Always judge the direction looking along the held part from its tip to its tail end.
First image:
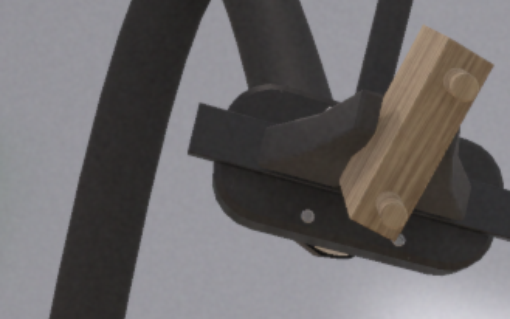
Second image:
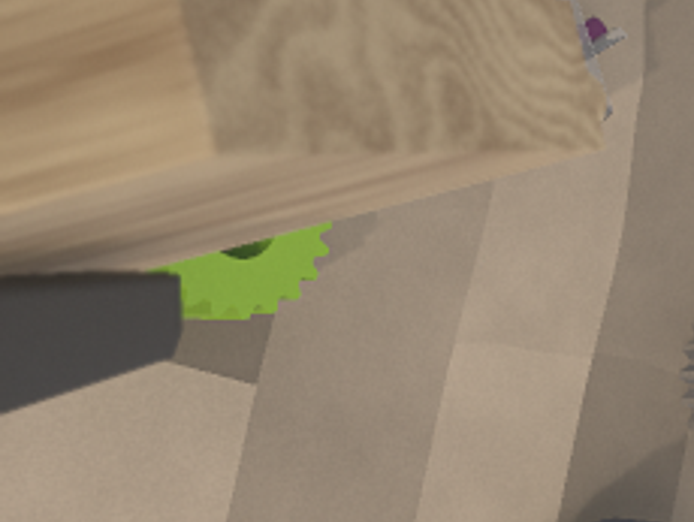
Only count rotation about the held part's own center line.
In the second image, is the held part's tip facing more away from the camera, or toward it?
away
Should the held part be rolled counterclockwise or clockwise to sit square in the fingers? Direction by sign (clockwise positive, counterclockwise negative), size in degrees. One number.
-13
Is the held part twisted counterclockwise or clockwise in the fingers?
clockwise
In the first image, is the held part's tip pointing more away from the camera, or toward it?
toward
